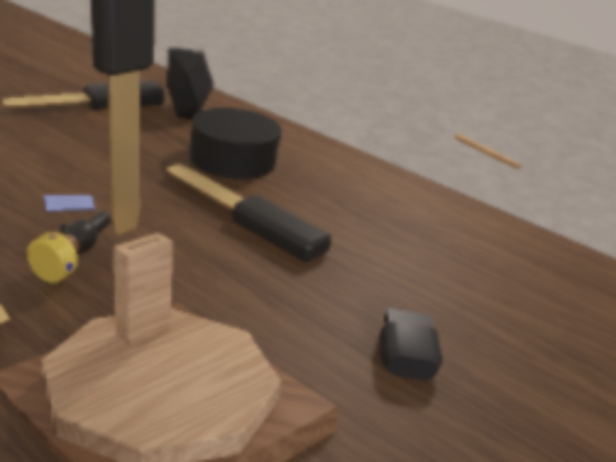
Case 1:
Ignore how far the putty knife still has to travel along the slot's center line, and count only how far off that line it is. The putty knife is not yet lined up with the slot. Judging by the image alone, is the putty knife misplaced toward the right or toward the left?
Toward the left
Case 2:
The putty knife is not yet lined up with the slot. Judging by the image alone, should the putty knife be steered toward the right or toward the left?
Toward the right
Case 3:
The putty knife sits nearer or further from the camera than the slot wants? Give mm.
Further, 10 mm.
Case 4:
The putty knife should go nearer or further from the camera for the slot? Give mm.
Nearer, 10 mm.
